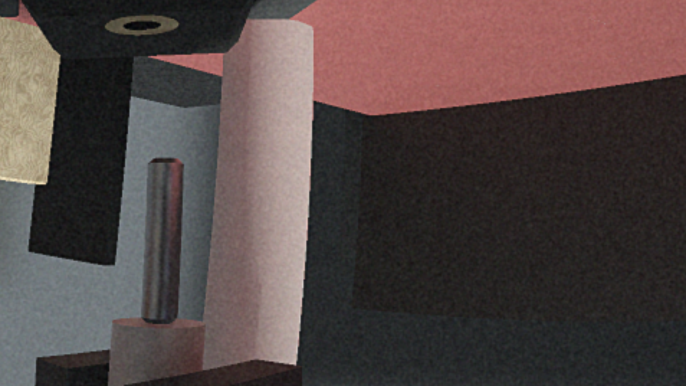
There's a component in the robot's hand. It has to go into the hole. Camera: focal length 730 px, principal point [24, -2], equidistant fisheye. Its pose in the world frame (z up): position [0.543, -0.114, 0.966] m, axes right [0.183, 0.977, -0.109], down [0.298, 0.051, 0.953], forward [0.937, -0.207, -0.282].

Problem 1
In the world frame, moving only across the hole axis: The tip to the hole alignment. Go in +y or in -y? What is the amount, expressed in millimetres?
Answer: -y, 2 mm
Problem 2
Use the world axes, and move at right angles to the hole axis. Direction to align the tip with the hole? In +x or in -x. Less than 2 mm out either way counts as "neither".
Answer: -x
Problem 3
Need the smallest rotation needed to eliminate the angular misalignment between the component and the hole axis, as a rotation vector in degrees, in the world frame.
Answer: [-3, 2, 0]
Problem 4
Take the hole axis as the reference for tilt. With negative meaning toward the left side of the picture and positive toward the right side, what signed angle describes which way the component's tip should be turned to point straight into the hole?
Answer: -2.6°
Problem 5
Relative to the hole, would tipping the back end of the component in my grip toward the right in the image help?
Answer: Yes
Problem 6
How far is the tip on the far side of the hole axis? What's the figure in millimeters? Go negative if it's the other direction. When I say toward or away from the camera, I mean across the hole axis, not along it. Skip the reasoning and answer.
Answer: 3
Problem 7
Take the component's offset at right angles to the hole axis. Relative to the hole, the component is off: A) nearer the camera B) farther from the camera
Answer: B
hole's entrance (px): [142, 25]
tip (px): [165, 158]
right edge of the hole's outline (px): [161, 24]
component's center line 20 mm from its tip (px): [157, 340]
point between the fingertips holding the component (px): [163, 365]
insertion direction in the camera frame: [0.01, -0.96, 0.29]
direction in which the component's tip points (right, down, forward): [0.06, -0.95, 0.32]
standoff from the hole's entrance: 14 mm
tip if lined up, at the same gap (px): [145, 157]
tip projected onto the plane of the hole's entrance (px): [162, 31]
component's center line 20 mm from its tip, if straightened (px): [166, 339]
